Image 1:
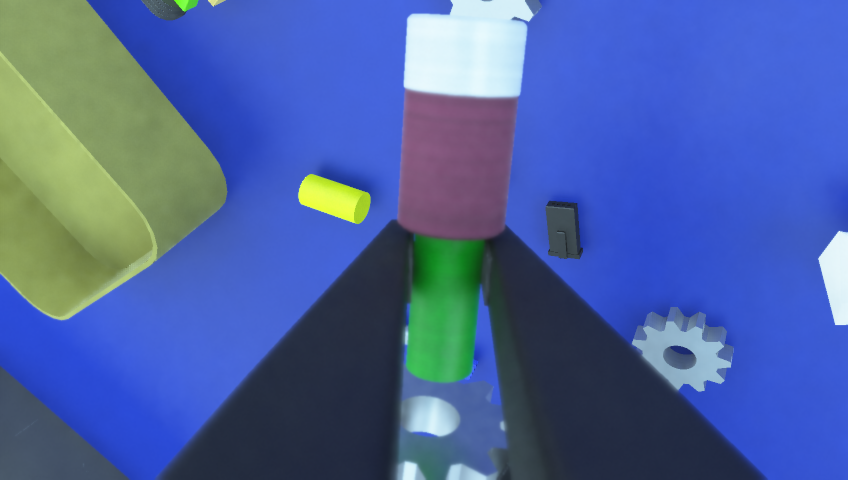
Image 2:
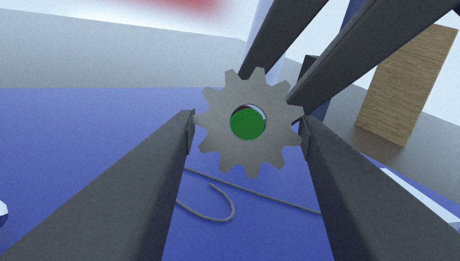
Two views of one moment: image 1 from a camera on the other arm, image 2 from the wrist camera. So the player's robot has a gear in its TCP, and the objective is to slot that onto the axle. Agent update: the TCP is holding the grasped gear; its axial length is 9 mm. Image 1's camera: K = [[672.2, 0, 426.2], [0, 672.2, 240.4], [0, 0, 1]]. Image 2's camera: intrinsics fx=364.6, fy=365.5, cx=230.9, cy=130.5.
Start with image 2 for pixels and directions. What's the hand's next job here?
Tilt the gear's rear end 5° right, pivoting on its leading end. Shift the gear 1.4 mm right and 0.6 mm down in the image. Then push it straight on.
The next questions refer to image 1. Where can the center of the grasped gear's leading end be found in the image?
(427, 415)
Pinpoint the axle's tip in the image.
(439, 366)
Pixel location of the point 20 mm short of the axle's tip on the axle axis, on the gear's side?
(431, 459)
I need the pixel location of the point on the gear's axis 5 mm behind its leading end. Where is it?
(424, 437)
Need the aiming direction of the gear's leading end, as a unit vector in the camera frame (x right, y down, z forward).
[0.12, -0.92, -0.37]
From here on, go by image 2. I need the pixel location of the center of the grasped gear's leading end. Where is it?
(247, 122)
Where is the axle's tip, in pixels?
(248, 124)
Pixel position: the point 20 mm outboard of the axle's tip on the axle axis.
(255, 123)
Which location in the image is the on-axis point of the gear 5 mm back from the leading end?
(248, 122)
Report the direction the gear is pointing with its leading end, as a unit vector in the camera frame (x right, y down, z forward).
[0.02, -0.04, 1.00]
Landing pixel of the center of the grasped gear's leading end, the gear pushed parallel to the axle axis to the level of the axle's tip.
(244, 122)
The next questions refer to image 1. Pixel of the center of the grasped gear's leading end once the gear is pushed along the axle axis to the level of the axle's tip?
(431, 364)
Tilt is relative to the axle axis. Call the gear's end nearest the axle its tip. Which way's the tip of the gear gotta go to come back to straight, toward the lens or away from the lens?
Away
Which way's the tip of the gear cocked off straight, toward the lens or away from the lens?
Toward
